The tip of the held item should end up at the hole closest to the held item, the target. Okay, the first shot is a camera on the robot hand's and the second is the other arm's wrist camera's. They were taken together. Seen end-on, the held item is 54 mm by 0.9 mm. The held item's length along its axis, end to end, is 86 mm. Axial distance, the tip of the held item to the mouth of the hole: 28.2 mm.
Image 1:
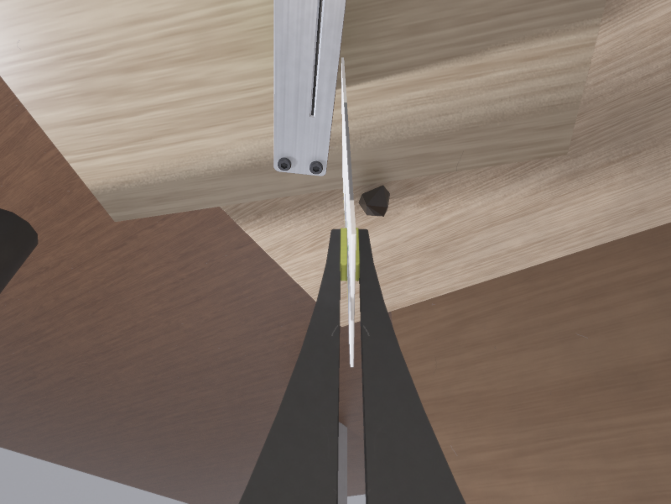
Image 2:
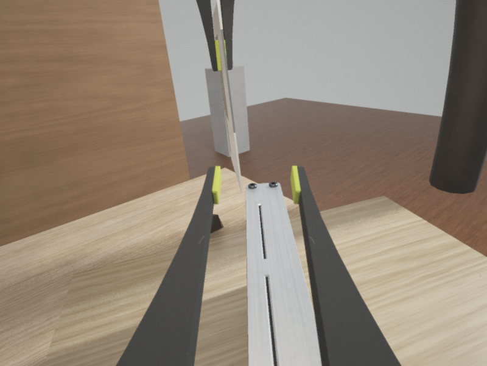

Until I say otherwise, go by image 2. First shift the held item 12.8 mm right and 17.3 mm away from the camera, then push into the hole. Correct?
Not yet. That move goes the wrong way. Turn the held item 7.9° clockwise, as seen from its rear end. Shift the held item 12.8 mm right and 17.3 mm toward the camera. Then slide it straight in.
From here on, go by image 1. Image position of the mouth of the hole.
(317, 53)
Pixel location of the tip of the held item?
(343, 129)
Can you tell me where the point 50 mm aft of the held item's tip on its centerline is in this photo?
(347, 215)
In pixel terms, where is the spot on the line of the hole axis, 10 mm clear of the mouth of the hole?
(315, 62)
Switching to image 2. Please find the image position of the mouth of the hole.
(261, 227)
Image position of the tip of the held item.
(236, 174)
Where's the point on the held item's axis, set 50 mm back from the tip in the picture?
(225, 88)
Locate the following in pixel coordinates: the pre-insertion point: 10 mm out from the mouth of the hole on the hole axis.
(260, 213)
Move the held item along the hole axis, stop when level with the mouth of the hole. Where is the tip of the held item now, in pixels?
(240, 213)
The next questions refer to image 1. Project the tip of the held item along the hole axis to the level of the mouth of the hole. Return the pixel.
(343, 97)
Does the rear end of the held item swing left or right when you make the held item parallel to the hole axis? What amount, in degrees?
Left, 1.9°
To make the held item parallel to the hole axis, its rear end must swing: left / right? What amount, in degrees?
Left, 1.9°
